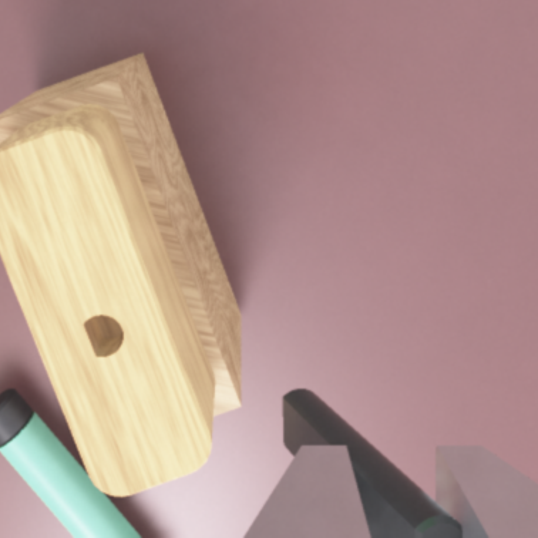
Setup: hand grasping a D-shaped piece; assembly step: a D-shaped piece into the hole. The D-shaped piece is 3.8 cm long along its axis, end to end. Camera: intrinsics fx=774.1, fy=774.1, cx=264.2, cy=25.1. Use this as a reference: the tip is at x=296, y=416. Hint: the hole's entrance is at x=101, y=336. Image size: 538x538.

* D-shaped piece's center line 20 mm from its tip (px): x=359, y=479
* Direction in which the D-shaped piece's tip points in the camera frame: [-0.36, 0.06, 0.93]
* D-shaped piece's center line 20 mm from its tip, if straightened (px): x=307, y=509
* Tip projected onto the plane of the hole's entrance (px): x=282, y=299

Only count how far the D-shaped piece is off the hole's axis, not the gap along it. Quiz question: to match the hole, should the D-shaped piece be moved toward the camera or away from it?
Away from it

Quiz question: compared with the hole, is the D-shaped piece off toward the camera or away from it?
Toward it

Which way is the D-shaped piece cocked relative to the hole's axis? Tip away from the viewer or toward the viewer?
Away

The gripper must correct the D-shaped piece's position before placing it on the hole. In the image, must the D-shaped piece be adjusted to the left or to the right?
To the left

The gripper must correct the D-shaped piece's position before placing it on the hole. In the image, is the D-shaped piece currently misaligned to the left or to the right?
To the right

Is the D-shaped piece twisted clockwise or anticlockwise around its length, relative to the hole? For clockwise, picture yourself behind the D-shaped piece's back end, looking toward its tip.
Clockwise

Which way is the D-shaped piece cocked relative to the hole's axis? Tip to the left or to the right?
Left

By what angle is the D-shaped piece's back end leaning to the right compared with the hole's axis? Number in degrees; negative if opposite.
+18
